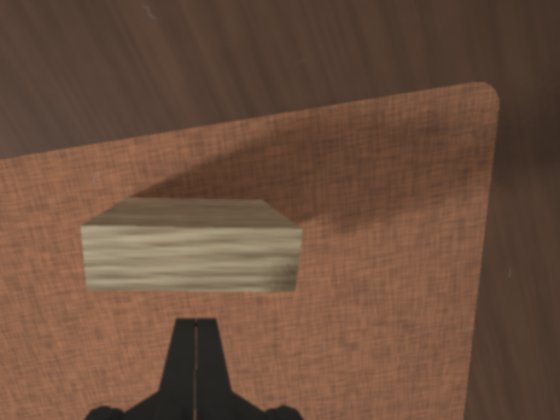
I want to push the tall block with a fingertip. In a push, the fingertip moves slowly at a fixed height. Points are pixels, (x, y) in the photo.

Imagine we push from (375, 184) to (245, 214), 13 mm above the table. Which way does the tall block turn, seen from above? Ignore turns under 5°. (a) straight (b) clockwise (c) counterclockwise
a
